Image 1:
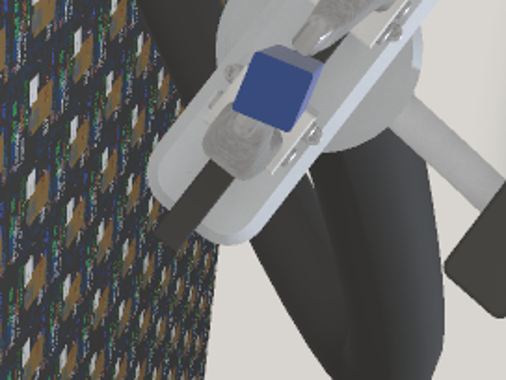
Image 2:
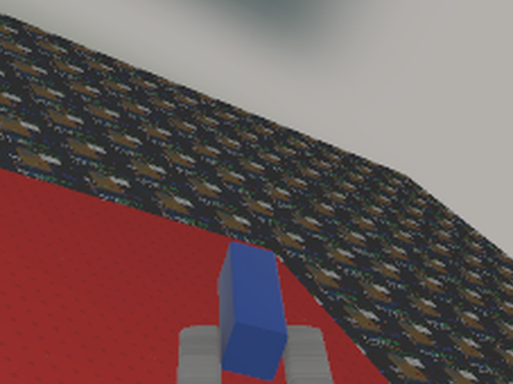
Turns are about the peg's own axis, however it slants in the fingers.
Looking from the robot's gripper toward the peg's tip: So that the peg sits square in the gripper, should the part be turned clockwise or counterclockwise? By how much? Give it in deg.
counterclockwise, 16 deg
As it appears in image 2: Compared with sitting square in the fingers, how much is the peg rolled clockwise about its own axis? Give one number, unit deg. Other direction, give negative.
+16
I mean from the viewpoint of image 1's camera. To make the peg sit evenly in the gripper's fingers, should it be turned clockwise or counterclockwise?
clockwise
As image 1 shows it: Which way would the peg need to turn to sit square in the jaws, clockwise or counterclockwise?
clockwise
